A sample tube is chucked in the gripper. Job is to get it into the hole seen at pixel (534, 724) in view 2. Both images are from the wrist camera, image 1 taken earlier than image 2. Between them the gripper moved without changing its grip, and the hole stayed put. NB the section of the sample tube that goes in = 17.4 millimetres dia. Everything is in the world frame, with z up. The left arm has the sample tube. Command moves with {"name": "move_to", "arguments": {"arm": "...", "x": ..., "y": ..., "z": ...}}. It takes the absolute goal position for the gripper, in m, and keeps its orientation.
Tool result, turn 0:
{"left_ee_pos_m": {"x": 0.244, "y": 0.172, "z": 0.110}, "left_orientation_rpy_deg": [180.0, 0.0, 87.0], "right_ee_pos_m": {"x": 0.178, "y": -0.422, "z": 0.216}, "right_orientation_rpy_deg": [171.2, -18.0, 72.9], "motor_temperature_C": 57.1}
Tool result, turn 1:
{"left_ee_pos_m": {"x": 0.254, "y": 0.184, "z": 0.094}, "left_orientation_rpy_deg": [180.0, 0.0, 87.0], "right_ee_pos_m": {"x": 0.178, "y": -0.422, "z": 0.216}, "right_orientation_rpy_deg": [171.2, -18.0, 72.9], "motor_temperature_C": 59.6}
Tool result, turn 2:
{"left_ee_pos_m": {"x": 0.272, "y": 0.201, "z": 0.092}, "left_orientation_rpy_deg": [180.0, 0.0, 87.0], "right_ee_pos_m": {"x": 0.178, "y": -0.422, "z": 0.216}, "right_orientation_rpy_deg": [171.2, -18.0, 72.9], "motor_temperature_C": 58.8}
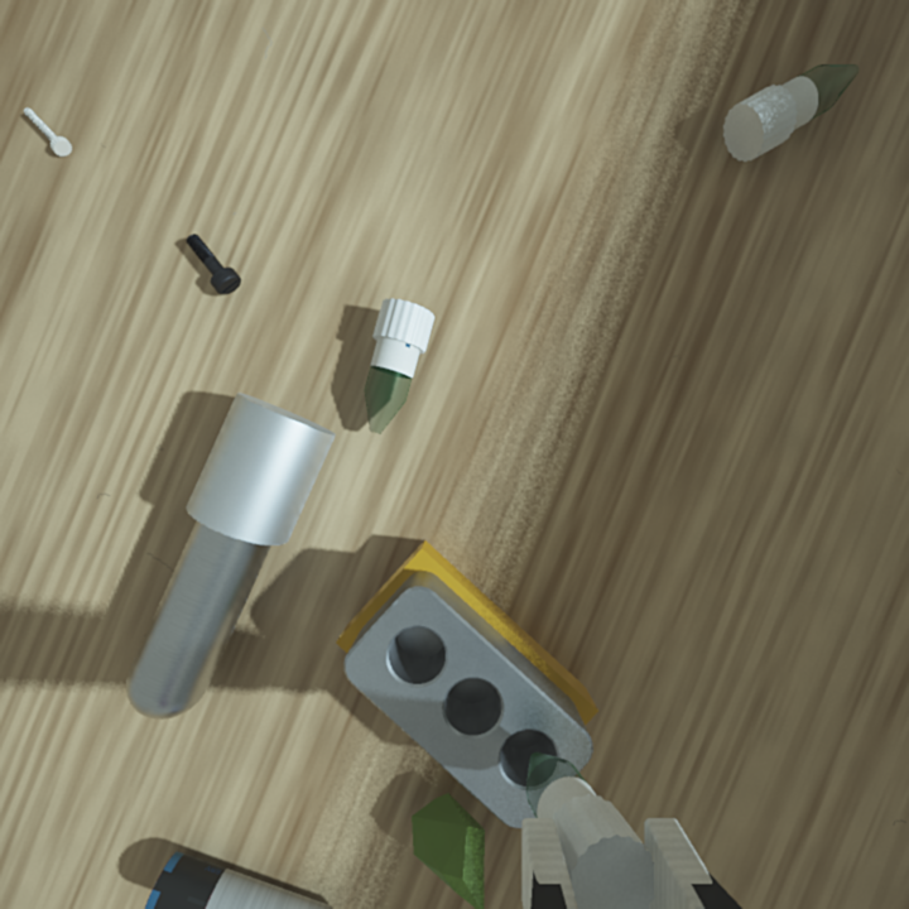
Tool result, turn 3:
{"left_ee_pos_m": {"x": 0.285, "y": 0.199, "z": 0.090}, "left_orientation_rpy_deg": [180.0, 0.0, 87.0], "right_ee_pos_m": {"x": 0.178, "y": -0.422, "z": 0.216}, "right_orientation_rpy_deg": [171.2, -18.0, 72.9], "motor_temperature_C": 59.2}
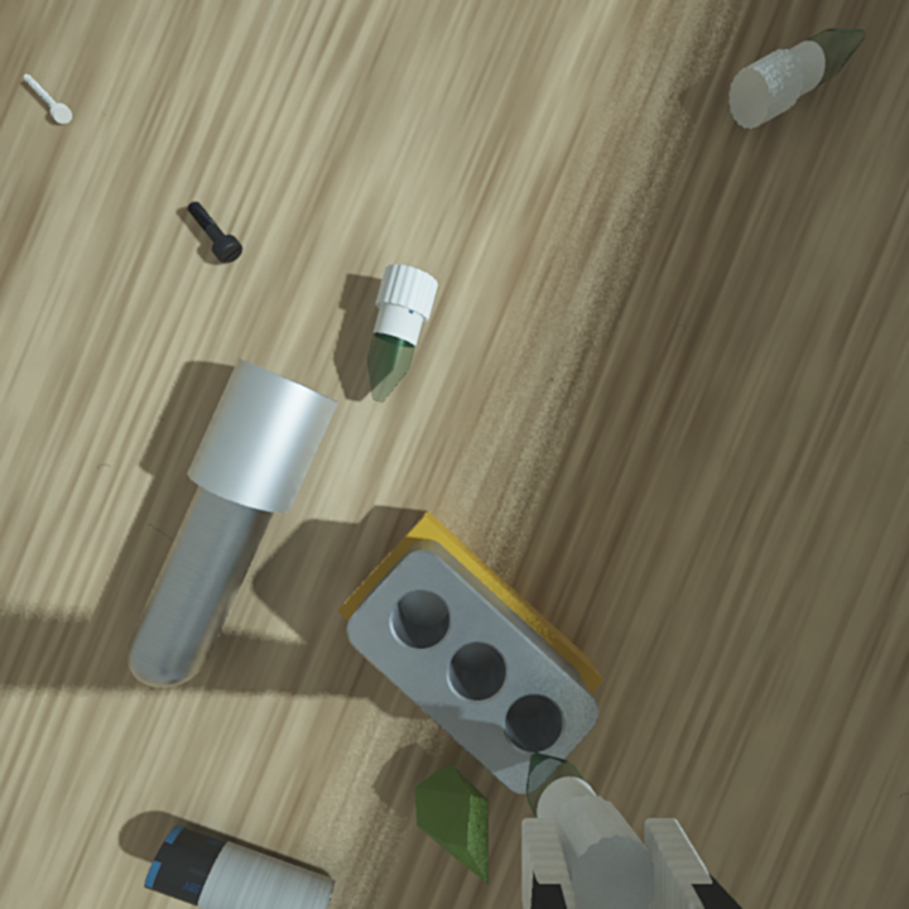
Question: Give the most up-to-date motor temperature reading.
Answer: 59.2 C

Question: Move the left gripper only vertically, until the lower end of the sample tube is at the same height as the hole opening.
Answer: {"name": "move_to", "arguments": {"arm": "left", "x": 0.285, "y": 0.199, "z": 0.088}}

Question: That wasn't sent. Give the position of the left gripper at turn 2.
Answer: {"x": 0.272, "y": 0.201, "z": 0.092}
